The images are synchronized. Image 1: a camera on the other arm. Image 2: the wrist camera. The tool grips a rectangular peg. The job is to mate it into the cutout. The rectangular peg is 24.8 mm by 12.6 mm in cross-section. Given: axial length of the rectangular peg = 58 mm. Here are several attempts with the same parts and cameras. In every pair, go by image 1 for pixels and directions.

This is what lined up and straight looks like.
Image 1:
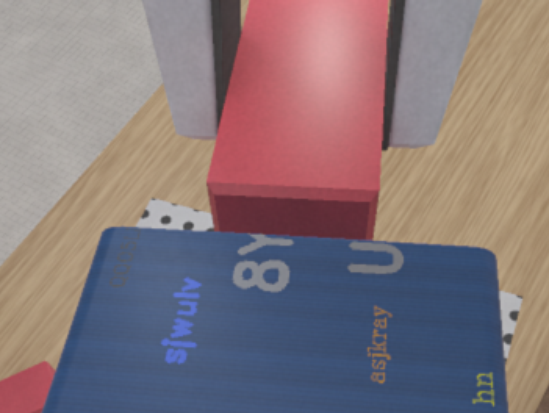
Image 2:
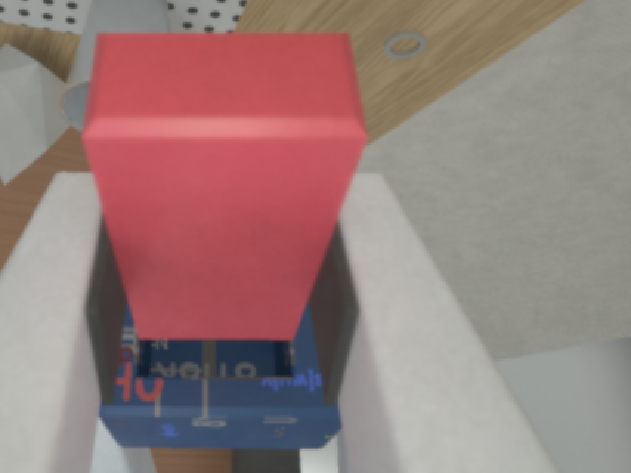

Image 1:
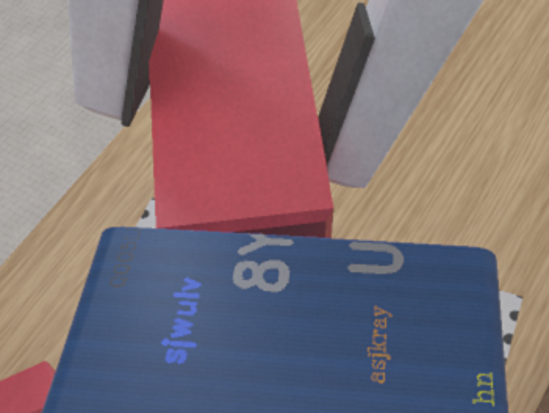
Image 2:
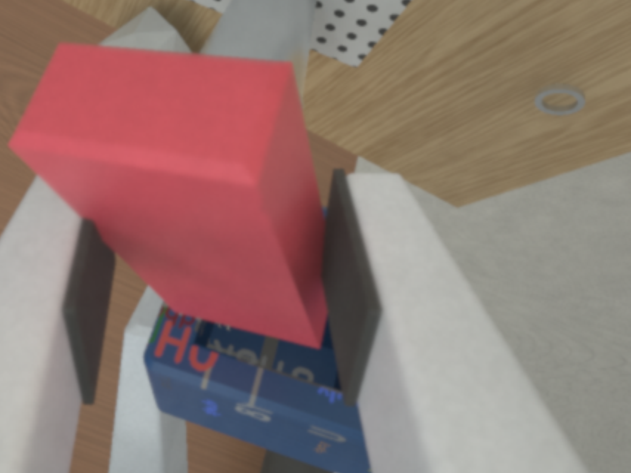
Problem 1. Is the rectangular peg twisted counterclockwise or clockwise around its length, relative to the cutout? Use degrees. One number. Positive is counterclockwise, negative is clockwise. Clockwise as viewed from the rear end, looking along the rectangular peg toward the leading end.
0.2

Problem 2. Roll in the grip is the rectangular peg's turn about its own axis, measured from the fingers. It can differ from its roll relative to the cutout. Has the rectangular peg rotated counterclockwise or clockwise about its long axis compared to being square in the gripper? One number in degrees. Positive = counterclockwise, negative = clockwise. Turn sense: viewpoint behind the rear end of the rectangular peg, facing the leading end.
-17.1

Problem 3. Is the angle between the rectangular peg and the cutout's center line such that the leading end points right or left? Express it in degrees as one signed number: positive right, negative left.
13.4

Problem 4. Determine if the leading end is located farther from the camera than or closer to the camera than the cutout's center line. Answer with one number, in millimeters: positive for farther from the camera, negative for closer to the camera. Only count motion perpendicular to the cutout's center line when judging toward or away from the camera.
1.1
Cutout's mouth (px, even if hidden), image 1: (280, 302)
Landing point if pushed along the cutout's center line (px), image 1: (240, 300)
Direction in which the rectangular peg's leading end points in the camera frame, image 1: [0.10, 0.91, -0.41]

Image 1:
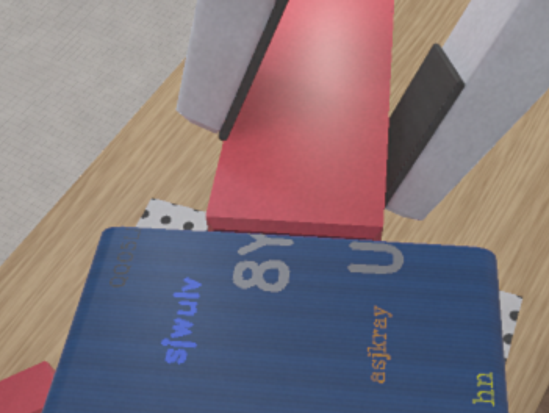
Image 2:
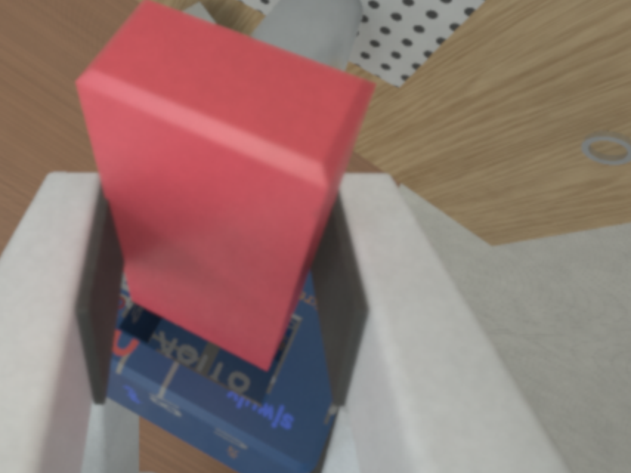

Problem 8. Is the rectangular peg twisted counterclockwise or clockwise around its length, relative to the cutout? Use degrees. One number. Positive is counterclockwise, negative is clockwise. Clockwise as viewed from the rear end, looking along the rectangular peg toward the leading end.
0.0

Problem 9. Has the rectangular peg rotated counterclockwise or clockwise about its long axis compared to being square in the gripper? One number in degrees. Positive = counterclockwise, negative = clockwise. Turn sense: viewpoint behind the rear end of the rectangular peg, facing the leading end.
-27.1

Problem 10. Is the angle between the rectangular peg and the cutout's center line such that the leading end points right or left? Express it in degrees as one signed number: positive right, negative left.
-0.4

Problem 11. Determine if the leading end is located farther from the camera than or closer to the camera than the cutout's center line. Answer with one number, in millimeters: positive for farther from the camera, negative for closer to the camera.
0.8
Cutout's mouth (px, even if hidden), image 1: (280, 302)
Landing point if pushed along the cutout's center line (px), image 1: (286, 306)
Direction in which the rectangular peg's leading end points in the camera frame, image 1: [-0.13, 0.85, -0.51]

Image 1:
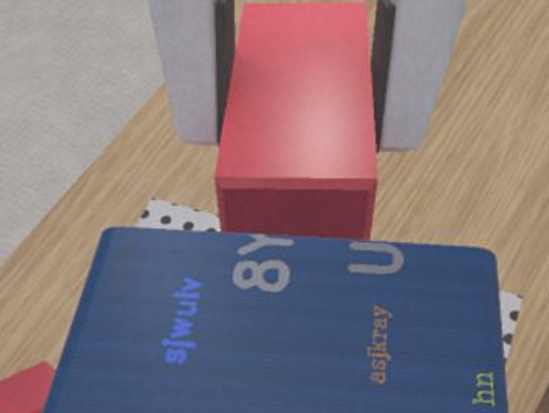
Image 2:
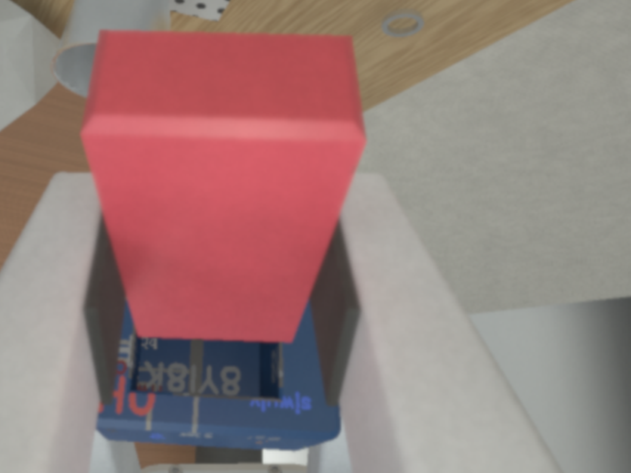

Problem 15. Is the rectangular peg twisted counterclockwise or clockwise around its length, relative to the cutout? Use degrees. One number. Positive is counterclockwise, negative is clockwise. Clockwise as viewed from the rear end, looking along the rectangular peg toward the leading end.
0.5

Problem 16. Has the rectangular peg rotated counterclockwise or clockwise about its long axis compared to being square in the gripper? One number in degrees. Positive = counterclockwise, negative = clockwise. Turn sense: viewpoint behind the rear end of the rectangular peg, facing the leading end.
-1.8

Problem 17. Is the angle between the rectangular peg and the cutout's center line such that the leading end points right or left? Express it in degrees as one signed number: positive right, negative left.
3.2

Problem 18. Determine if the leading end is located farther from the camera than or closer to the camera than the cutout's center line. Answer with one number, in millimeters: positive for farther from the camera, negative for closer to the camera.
3.6
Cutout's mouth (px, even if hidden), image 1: (280, 302)
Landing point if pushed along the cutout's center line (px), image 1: (281, 317)
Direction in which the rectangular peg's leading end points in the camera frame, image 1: [-0.06, 0.80, -0.59]
